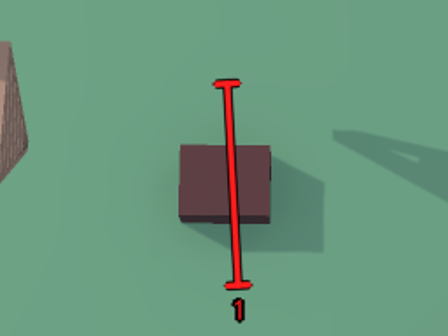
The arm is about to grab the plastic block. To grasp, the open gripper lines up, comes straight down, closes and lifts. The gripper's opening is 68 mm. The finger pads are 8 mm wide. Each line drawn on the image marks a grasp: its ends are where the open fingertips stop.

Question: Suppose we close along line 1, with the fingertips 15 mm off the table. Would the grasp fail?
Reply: Yes
